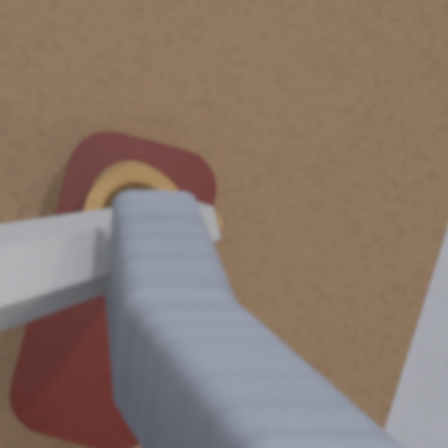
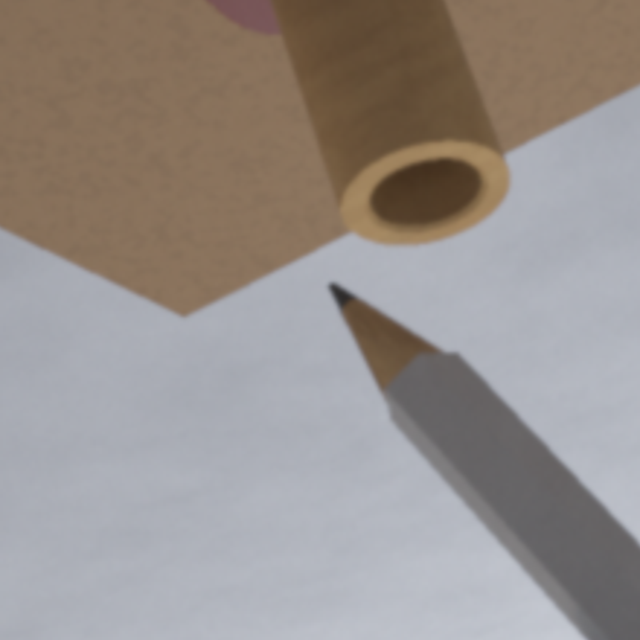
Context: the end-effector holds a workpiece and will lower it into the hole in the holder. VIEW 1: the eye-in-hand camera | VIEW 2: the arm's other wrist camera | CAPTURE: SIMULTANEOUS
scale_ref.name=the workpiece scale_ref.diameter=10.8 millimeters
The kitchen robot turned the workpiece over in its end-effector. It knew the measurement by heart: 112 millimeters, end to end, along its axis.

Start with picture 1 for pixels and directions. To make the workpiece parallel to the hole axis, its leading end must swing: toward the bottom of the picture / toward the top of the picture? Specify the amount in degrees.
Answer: 1° up
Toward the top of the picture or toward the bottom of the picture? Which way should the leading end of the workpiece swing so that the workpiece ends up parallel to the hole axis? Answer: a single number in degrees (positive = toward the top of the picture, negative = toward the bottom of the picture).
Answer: 1
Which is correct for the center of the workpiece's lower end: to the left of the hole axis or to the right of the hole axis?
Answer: right
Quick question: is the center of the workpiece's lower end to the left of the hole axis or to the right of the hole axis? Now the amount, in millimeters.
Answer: 16.5 mm right
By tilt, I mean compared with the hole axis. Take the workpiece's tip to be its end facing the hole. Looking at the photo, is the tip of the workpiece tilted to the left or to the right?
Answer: To the right.
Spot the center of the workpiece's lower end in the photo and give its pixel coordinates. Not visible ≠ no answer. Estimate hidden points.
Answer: (222, 220)
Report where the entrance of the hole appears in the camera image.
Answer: (134, 217)
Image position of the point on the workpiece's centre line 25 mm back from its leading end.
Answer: (180, 231)
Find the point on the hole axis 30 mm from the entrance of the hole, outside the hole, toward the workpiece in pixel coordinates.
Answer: (139, 234)
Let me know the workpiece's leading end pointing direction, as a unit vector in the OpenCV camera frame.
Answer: [0.46, -0.07, 0.88]
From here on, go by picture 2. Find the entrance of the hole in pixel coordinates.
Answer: (428, 196)
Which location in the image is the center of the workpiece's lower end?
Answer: (331, 285)
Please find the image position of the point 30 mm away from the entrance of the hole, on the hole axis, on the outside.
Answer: (509, 424)
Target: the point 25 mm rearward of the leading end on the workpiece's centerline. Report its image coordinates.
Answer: (451, 415)
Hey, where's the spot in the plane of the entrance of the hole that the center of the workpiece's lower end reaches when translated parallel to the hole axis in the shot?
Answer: (326, 269)
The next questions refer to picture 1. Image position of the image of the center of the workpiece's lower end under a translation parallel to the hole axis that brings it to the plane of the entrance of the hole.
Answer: (221, 219)
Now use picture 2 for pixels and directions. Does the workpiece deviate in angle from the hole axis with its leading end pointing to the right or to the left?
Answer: left
